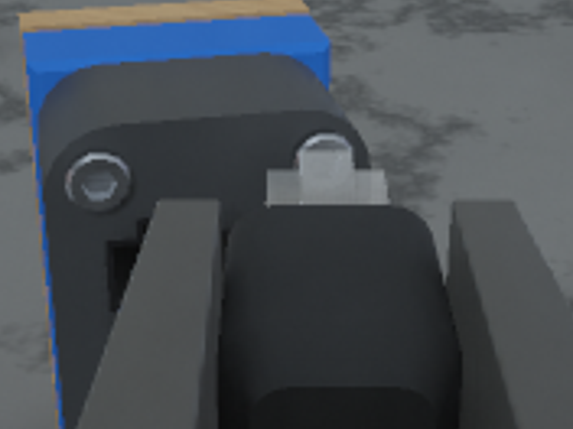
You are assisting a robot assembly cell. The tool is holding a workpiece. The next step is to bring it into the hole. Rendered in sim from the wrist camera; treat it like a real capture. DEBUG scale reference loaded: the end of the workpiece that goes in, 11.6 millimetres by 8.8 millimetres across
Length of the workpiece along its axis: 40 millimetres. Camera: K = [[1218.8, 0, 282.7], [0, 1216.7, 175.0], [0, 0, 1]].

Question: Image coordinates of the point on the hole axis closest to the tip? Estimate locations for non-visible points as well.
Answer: (178, 294)
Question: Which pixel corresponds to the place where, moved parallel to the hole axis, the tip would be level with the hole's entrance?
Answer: (312, 178)
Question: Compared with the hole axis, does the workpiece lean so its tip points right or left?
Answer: Right
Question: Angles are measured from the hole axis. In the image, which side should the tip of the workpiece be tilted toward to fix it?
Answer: Left
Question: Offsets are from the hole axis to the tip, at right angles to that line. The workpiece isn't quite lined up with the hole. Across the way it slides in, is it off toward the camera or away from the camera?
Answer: toward
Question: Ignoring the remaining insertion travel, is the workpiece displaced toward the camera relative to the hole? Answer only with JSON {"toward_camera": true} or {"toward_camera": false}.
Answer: {"toward_camera": true}
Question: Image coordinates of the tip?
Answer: (324, 199)
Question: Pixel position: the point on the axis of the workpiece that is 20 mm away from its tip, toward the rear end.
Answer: (332, 300)
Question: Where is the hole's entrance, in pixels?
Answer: (171, 270)
